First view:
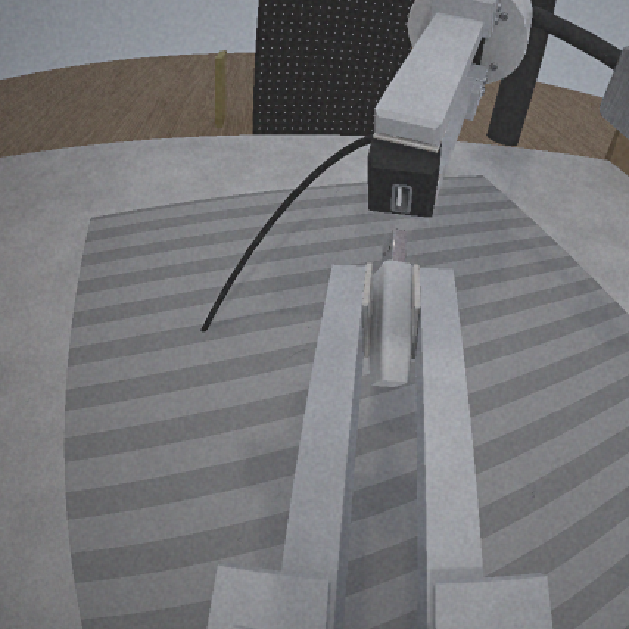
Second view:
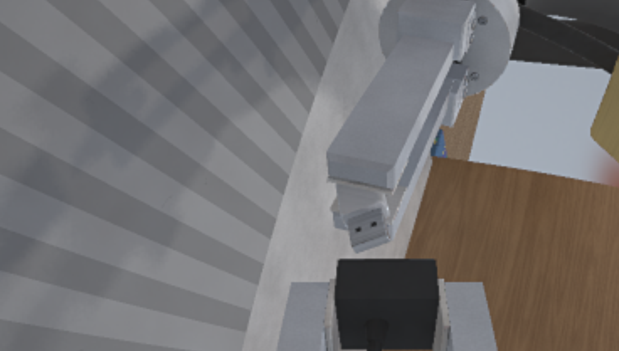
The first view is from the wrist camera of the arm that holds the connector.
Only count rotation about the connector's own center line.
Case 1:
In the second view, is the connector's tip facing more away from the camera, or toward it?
toward
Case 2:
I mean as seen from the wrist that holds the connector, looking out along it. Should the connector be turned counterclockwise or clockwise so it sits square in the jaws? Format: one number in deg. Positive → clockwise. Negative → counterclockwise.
-19
